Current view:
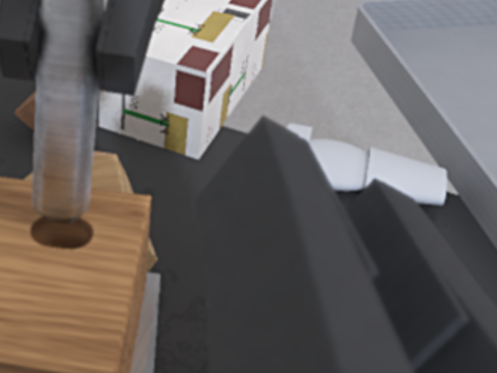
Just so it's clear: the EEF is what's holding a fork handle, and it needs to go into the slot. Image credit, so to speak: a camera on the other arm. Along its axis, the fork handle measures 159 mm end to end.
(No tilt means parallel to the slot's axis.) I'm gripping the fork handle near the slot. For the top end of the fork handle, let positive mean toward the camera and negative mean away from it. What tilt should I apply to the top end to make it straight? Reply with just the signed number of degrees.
7

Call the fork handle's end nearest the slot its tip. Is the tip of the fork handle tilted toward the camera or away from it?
toward

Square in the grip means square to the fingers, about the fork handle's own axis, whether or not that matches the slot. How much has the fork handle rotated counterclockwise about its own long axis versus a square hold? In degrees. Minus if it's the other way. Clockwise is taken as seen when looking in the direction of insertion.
1

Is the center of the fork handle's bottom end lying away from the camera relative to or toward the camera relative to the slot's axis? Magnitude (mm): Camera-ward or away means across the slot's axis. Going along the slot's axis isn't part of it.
away, 4.7 mm

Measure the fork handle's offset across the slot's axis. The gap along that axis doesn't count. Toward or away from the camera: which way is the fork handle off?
Away from the camera

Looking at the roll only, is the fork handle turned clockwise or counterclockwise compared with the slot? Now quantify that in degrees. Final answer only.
counterclockwise, 1°

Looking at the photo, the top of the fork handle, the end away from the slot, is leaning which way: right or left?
right
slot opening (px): [61, 231]
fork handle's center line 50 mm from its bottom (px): [69, 52]
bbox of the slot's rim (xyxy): [30, 214, 93, 249]
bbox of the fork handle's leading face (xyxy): [42, 207, 76, 223]
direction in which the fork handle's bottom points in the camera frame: [-0.06, 0.88, 0.48]
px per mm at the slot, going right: 3.6
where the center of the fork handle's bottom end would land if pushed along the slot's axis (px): [59, 219]
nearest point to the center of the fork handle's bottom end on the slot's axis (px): [61, 227]
